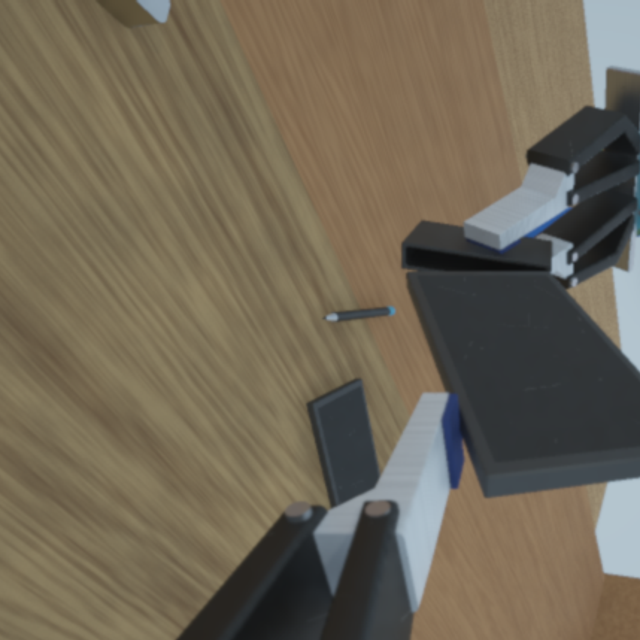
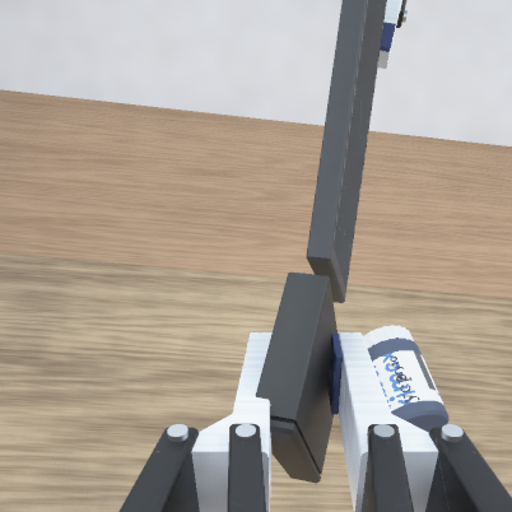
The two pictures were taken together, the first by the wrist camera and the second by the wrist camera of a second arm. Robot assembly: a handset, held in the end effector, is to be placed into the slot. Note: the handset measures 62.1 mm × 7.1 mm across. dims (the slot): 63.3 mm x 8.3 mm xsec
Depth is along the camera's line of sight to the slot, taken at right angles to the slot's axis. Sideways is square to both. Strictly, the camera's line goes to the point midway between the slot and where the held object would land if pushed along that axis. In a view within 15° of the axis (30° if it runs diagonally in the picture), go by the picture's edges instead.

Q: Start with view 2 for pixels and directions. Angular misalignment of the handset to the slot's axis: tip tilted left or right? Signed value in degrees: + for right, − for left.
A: 5
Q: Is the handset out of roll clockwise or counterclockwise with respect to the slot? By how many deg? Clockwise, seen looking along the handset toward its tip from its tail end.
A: 3 deg counterclockwise
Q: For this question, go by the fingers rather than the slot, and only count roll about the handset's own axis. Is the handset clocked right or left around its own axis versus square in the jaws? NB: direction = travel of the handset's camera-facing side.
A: Left
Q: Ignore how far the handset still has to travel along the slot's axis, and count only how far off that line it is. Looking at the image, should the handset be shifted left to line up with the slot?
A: No
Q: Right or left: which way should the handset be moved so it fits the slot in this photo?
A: right
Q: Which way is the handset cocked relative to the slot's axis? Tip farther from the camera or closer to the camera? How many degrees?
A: 19 deg farther
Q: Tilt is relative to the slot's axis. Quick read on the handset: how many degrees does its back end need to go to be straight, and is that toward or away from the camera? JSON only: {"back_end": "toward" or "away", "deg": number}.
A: {"back_end": "away", "deg": 19}
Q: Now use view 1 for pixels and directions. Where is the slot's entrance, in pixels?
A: (476, 267)
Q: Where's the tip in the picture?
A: (480, 279)
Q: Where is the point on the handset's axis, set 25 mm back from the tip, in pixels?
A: (495, 301)
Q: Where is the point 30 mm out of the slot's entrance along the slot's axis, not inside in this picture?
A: (468, 288)
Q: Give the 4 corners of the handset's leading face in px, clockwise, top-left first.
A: (407, 272), (548, 272), (547, 285), (407, 286)
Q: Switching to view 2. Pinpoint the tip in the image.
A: (328, 285)
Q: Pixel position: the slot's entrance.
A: (320, 329)
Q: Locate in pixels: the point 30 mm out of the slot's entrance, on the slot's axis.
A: (337, 255)
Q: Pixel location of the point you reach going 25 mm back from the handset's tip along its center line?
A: (338, 212)
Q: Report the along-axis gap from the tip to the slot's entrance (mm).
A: 15.3
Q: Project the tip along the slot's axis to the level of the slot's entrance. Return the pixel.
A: (319, 324)
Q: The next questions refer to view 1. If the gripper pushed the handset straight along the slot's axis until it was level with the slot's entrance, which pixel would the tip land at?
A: (484, 268)
